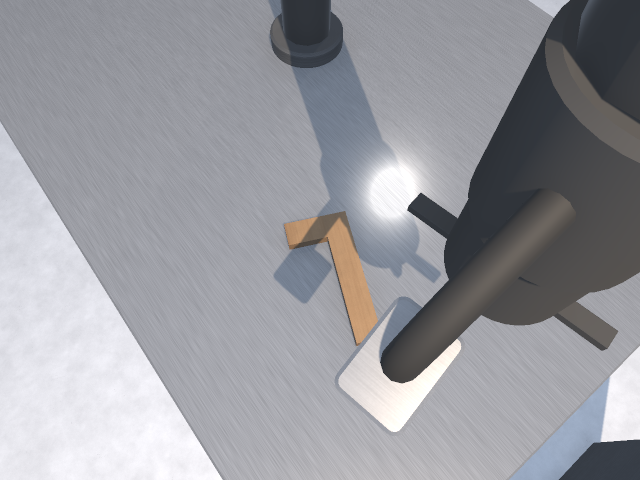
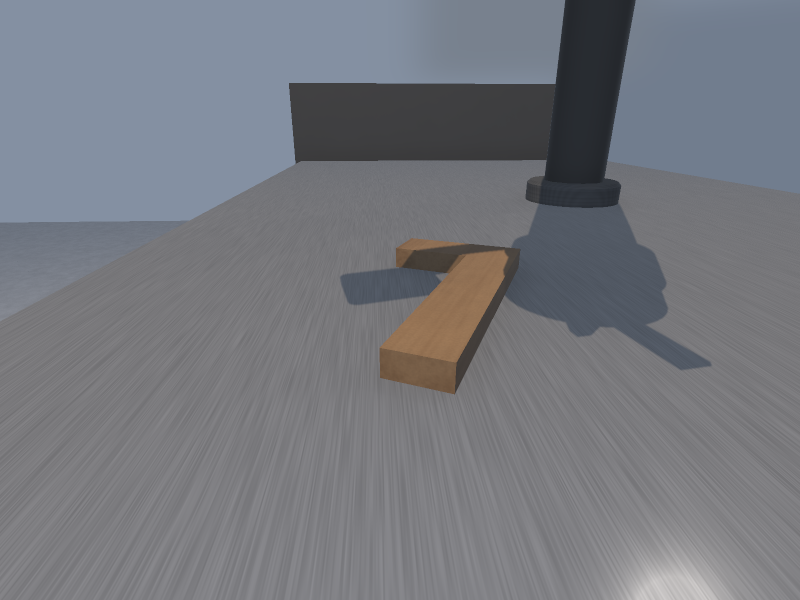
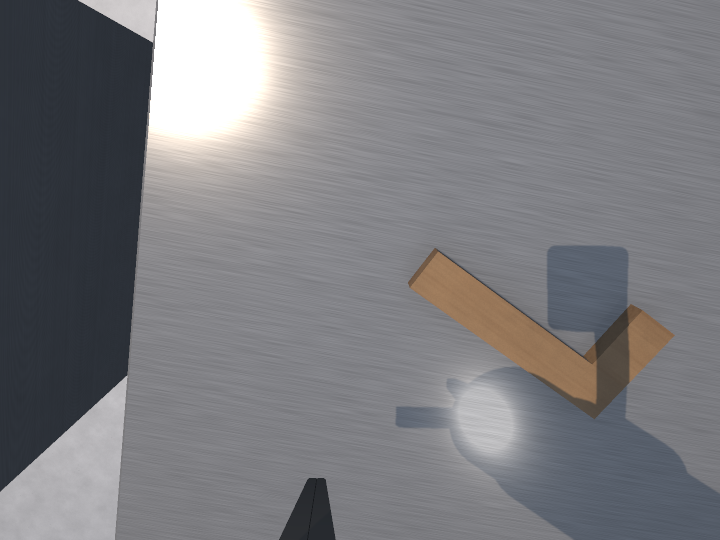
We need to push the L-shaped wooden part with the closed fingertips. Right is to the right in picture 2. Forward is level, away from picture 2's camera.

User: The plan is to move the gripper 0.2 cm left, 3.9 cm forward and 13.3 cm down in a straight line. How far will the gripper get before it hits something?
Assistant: All the way
